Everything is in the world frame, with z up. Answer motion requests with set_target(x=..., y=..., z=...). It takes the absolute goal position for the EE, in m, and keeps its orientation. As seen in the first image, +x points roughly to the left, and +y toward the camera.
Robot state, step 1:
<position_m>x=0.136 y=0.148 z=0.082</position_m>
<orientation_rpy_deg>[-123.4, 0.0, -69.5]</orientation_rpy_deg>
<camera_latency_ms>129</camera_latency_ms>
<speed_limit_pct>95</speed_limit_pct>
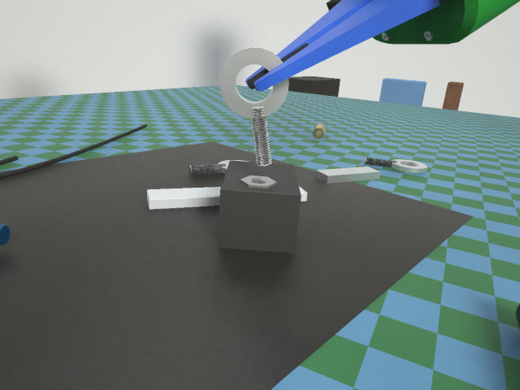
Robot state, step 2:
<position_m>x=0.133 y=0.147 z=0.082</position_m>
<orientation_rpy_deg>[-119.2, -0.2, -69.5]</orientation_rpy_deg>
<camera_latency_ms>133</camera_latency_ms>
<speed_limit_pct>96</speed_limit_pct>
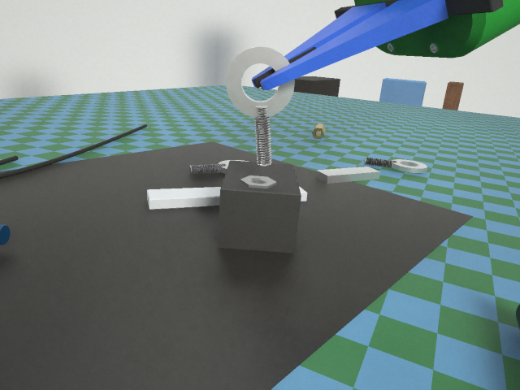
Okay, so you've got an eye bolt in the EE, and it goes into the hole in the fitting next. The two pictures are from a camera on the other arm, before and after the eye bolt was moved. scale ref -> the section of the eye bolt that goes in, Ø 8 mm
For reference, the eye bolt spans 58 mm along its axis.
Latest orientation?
[-119.2, -0.2, -69.5]
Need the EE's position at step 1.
x=0.136 y=0.148 z=0.082
